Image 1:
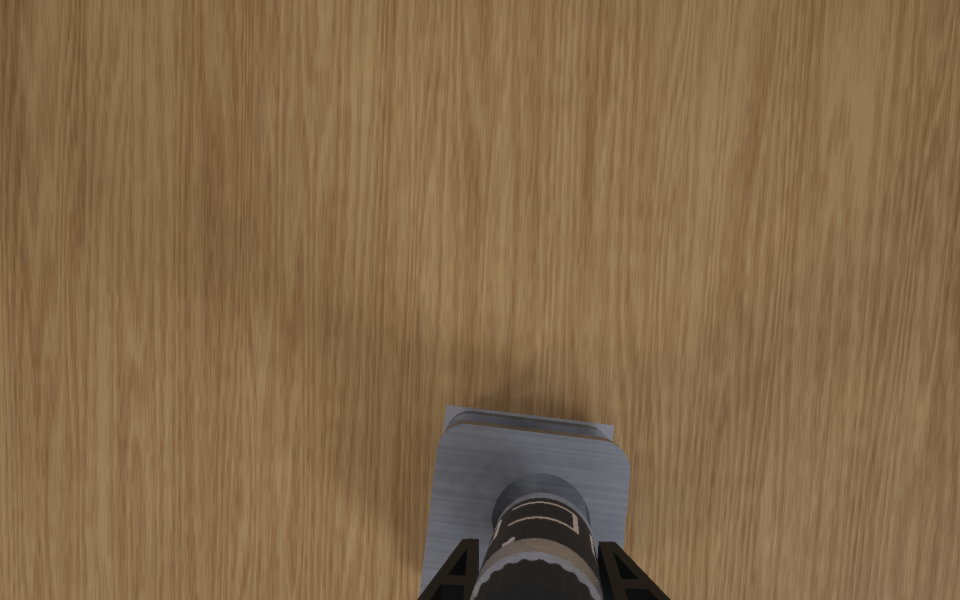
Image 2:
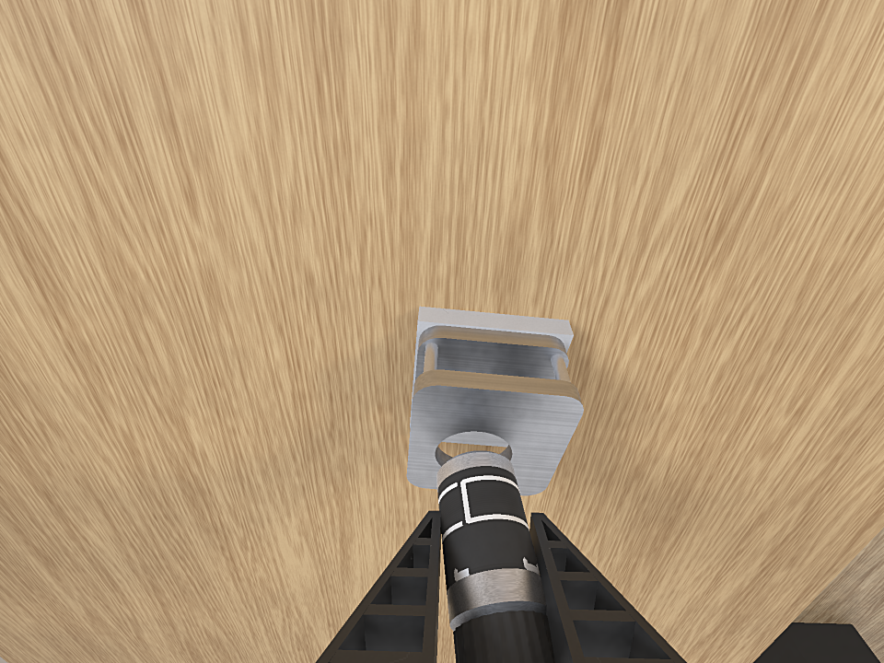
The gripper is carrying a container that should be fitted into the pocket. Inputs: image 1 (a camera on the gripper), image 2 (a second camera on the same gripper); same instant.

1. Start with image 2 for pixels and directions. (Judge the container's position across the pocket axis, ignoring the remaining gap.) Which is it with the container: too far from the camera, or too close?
Too close to the camera, 2.5 mm.
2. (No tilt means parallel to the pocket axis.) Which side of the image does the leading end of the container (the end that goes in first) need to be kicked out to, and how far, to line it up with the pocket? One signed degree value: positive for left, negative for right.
-6.8°
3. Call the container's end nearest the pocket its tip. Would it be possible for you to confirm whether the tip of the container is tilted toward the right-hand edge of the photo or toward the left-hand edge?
It is tilted toward the left-hand edge.
